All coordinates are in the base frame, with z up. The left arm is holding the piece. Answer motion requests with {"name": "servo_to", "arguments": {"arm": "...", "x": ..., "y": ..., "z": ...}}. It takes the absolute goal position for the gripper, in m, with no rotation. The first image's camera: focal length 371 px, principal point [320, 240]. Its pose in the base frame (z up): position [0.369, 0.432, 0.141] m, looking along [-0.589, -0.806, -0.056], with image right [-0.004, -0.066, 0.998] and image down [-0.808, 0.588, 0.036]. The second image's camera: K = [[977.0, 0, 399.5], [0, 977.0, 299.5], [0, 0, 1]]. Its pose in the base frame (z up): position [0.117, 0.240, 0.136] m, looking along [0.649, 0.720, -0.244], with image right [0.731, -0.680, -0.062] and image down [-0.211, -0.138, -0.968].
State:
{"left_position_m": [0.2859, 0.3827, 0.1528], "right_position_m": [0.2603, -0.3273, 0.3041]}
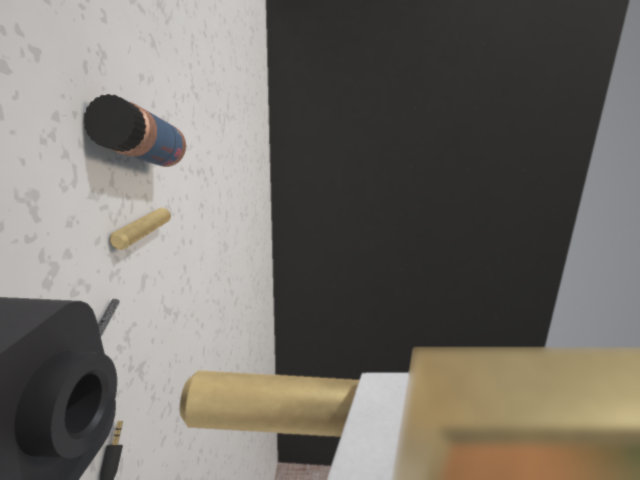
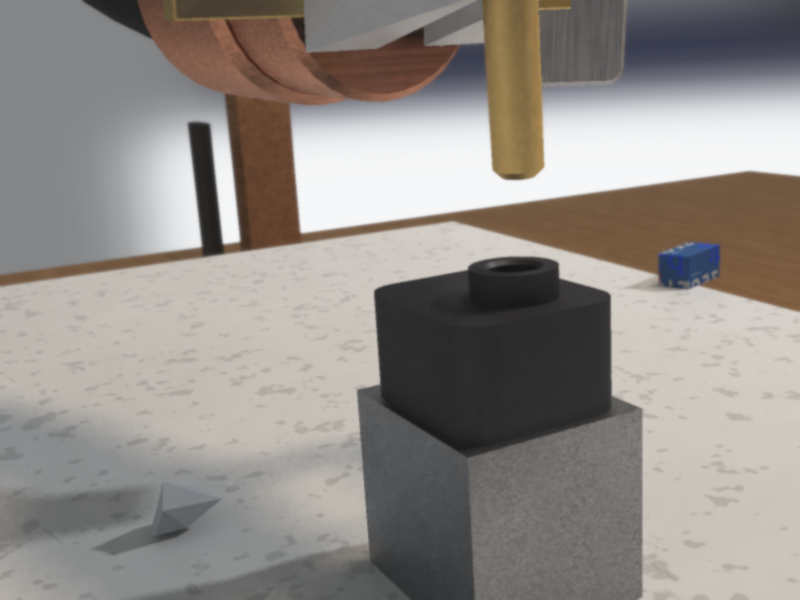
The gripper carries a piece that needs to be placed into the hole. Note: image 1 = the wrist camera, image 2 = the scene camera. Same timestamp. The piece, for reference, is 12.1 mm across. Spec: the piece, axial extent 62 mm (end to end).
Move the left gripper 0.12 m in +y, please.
{"name": "servo_to", "arguments": {"arm": "left", "x": 0.2859, "y": 0.5027, "z": 0.1528}}
